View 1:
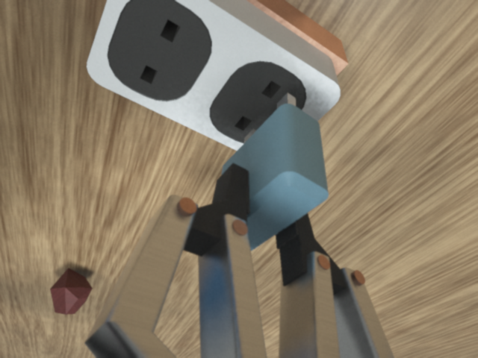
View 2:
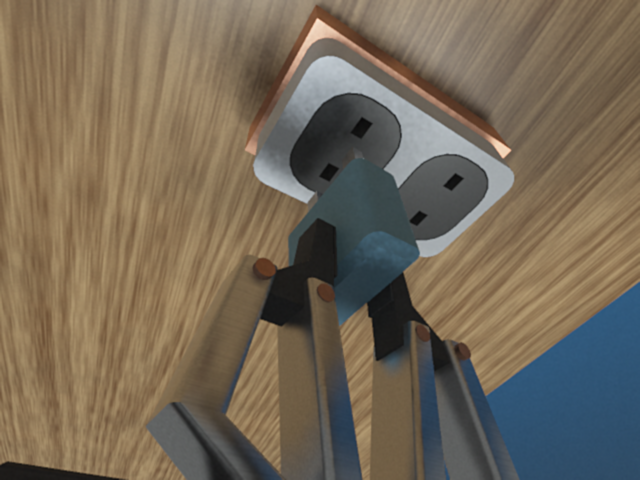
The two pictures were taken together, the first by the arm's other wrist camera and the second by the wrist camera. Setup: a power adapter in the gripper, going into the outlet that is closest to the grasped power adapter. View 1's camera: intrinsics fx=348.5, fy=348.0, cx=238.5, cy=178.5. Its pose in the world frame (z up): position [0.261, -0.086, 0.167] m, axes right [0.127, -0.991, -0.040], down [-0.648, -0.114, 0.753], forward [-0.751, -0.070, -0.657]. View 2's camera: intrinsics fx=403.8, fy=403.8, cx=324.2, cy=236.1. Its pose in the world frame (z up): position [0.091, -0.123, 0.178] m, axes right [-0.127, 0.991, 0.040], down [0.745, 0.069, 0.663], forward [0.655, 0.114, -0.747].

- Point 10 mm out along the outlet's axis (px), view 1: (256, 122)
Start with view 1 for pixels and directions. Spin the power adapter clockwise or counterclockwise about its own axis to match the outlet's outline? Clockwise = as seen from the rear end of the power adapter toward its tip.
Counterclockwise
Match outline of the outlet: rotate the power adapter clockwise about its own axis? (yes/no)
No
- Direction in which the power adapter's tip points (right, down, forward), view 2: [-0.08, -0.69, 0.72]
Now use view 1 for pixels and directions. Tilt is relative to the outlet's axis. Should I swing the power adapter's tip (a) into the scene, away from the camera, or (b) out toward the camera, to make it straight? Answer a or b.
b
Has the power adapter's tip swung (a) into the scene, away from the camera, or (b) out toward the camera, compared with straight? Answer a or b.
a
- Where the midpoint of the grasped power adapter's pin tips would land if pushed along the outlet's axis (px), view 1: (268, 100)
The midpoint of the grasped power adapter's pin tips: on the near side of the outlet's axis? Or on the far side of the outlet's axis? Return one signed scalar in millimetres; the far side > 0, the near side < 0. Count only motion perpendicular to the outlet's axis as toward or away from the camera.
-4
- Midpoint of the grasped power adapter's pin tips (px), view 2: (333, 177)
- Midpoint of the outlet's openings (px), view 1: (256, 107)
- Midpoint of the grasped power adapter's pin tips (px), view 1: (268, 118)
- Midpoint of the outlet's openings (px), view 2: (344, 151)
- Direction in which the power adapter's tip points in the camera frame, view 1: [0.08, -0.72, 0.69]
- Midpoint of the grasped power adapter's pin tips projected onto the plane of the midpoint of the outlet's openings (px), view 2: (331, 160)
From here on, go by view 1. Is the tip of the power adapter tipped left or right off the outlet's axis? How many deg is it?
2 deg right
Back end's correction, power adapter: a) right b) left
a
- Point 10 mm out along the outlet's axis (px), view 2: (346, 165)
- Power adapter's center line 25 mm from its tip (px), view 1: (267, 159)
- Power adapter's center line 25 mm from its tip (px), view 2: (340, 223)
